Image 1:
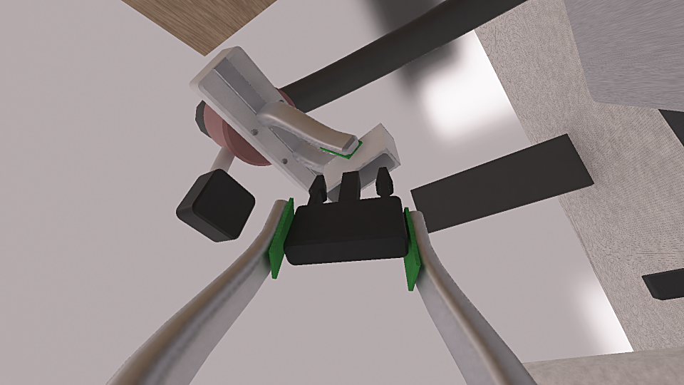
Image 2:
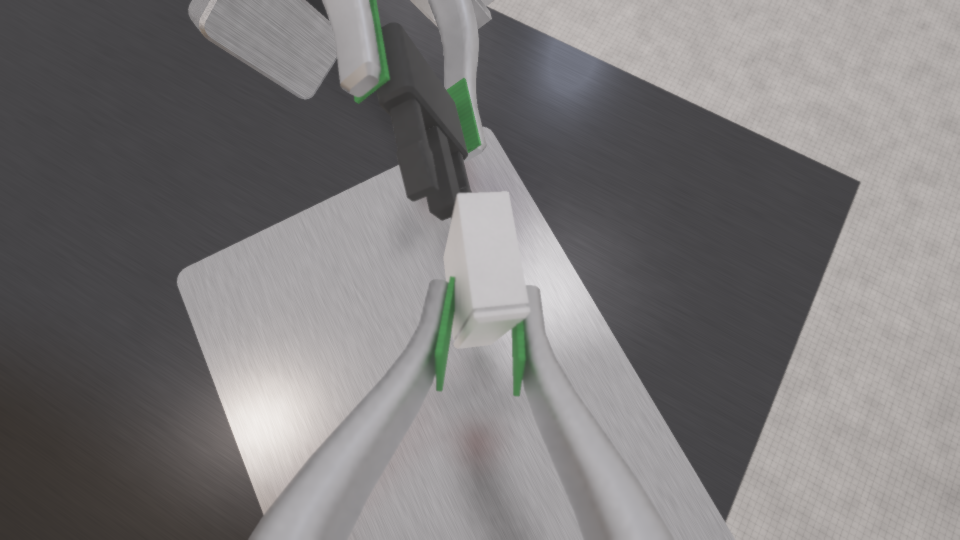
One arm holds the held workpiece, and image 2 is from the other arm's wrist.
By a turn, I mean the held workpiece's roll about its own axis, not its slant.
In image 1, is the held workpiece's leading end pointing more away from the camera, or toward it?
Away
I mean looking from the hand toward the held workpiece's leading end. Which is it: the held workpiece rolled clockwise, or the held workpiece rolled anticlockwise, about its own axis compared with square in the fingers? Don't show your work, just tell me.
Anticlockwise
